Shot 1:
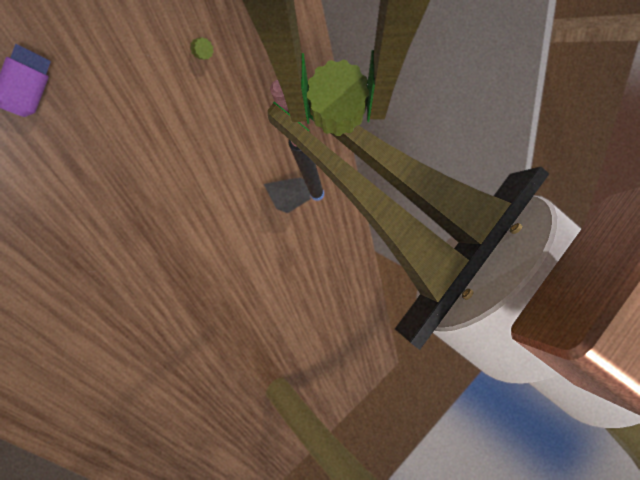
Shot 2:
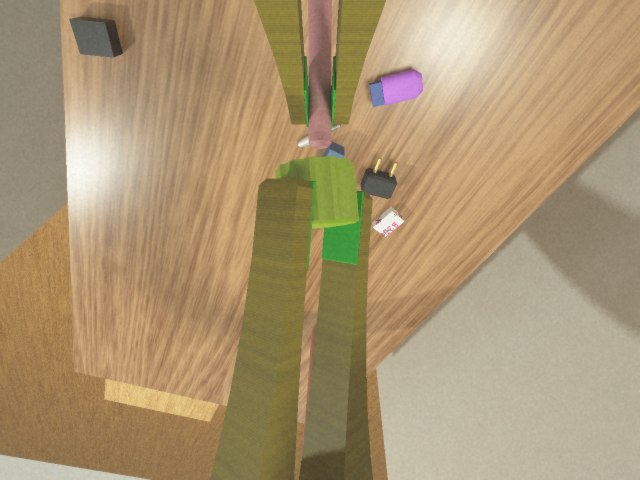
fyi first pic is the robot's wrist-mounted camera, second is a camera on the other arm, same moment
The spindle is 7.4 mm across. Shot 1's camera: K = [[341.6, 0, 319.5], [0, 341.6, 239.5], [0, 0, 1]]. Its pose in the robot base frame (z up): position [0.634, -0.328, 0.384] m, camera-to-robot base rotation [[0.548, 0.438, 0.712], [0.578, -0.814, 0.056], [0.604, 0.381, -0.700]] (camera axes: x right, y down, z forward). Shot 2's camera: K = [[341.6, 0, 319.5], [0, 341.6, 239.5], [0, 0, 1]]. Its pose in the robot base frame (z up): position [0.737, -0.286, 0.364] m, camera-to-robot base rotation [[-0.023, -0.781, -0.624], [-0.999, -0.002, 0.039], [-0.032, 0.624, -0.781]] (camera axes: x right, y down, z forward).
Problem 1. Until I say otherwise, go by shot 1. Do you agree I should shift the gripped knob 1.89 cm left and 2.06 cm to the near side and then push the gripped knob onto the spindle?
No. That move goes the wrong way. Swing the gripped knob's tail end 7 degrees to the far side, pivoting on its leading end. Move the gripped knob 1.89 cm left and 2.06 cm to the far side. Then push it straight on.
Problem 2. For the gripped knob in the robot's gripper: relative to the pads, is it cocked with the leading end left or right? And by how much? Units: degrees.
0 degrees
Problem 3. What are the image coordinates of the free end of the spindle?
(278, 86)
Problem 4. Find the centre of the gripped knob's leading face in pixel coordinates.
(337, 108)
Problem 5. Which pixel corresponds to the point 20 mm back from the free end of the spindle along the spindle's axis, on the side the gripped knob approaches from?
(266, 50)
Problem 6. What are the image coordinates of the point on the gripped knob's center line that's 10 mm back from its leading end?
(337, 95)
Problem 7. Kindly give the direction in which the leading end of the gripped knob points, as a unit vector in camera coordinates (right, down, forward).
[0.06, 0.01, 1.00]
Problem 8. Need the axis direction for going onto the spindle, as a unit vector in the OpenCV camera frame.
[0.09, 0.13, 0.99]
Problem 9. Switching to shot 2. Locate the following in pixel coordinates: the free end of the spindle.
(320, 147)
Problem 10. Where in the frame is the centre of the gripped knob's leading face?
(314, 168)
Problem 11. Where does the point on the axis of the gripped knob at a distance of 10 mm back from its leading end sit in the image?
(318, 209)
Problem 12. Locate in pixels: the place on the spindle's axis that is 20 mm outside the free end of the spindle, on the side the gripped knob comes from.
(320, 210)
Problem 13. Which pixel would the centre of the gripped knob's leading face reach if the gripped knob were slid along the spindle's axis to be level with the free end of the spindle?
(314, 120)
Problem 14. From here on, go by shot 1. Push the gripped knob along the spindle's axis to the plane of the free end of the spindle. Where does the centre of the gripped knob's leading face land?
(339, 123)
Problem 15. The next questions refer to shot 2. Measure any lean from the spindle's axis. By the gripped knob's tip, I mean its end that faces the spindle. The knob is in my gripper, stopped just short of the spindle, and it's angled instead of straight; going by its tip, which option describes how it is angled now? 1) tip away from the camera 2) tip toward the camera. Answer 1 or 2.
1
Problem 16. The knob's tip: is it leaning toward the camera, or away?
away
